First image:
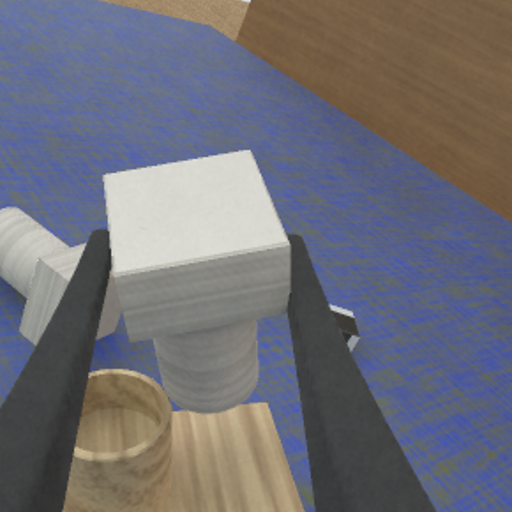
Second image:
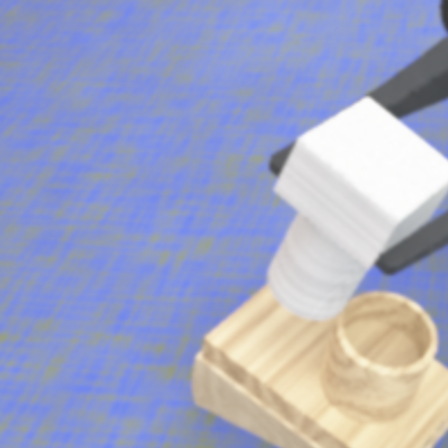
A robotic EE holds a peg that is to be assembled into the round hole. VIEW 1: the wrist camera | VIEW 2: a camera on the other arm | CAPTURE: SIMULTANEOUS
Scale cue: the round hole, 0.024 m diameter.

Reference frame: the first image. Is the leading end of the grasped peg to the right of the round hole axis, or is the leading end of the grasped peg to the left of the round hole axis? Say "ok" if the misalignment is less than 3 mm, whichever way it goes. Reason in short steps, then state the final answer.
Tip at [209, 372], round hole at [109, 410]
Gap along the axis ≈ 3.1 mm
Pushed straight in, it lands at [209, 382]
Its miss has a component of 100.1 px to the right
Scale that way ≈ 4.4 px/mm
Offset = 100.1 / 4.4 = 22.7 mm
=> Right

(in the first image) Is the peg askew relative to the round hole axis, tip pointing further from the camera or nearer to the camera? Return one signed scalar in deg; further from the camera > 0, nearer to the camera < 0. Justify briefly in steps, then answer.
If it were straight, the peg would be seen about 47° from end-on
It's seen about 38° from end-on
Its tail end leans 47 - 38 = 9° nearer to the camera, so its tip points further from the camera
=> 9

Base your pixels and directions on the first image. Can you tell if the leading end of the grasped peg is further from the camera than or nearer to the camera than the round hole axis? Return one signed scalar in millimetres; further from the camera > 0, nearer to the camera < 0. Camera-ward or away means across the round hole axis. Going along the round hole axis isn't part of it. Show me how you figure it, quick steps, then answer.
The first image: tip at [209, 372], round hole at [109, 410]
The second image: tip at [307, 286], round hole at [387, 331]
Let g be the gap along the axis, d the offset away from the first image's camera, and s the offset to the right in the first image
s ≈ 22.7 mm
In the first image it looks 6.3 mm out along the axis: 0.7 g + 0.71 d - 0.08 s = 6.3
In the second image it looks 3.5 mm out along the axis: 0.65 g - 0.69 d + 0.32 s = 3.5
Solving: g = 3.1 mm, d = 8.4 mm
=> 8.4
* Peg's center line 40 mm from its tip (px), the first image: [193, 242]
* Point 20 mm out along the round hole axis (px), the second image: [405, 282]
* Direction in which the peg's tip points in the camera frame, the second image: [-0.37, 0.62, 0.69]
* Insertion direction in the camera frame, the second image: [-0.18, 0.63, 0.75]
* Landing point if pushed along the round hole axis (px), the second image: [305, 293]
